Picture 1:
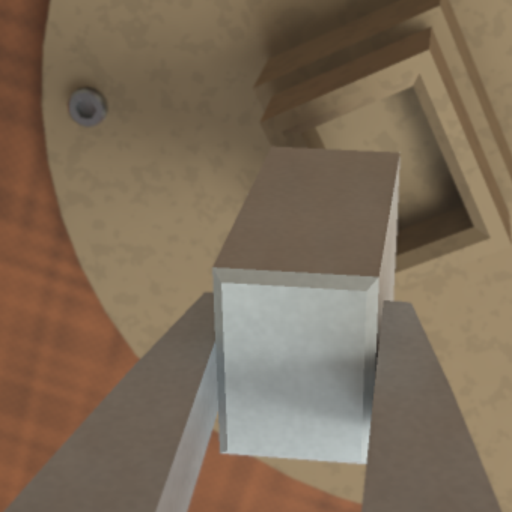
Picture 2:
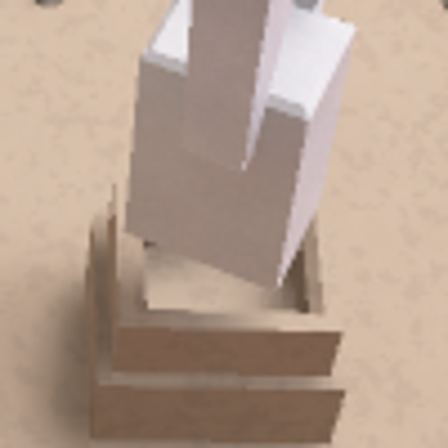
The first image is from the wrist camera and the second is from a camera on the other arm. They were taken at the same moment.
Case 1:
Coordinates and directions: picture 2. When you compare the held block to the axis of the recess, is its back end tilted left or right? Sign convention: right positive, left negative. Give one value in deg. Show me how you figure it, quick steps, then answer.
Tip at (221, 221)
10 mm back along its center line: (229, 173)
If it were straight, that would be at (231, 173)
The difference has a component of 2.5 px left
At about 8.42 px/mm, that's 2.5 / 8.42 = 0.3 mm
Its back end leans asin(0.3 / 10) = 2° that way, so its tip points right
So: -2

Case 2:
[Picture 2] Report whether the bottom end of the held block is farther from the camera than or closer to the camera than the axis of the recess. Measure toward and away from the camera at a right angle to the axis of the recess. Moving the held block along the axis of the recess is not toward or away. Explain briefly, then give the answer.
Picture 2: tip at (221, 221), recess at (226, 253)
Picture 1: tip at (334, 226), recess at (387, 185)
Let g be the gap along the axis, d the offset away from picture 2's camera, and s the offset to the right in picture 2
s ≈ -1.3 mm
In picture 2 it looks 3.6 mm out along the axis: 0.57 g + 0.82 d = 3.6
In picture 1 it looks -5.5 mm across the axis (right is positive): 0.95 d + 0.32 s = -5.5
Solving: g = 14.0 mm, d = -5.4 mm
So: Closer

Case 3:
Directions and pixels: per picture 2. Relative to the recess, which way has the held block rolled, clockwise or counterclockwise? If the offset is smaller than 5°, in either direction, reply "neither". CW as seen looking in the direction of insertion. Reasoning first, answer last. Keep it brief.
Across its tip, its midline runs from (154, 195) to (289, 248)
Matched to the recess, that would run from (148, 221) to (294, 222)
So it's rolled about 26° clockwise
So: Clockwise

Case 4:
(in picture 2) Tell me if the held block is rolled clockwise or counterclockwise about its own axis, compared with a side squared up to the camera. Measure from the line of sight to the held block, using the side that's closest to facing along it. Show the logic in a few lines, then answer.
Across its tip, its midline runs from (154, 195) to (289, 248)
Square to the camera, that would run from (149, 211) to (294, 232)
So it's rolled about 16° clockwise
So: Clockwise

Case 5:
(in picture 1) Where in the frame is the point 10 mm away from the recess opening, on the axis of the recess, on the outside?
(383, 216)

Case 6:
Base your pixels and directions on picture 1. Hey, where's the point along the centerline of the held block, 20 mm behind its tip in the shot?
(314, 300)

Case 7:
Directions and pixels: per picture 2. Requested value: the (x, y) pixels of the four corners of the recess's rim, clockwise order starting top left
(143, 201), (301, 205), (311, 305), (148, 302)

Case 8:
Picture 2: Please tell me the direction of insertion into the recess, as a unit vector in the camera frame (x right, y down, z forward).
[-0.04, 0.59, 0.81]

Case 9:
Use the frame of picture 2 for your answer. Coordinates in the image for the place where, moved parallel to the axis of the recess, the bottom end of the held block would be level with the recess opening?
(209, 284)

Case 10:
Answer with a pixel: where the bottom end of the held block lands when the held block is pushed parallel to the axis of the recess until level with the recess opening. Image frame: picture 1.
(345, 182)
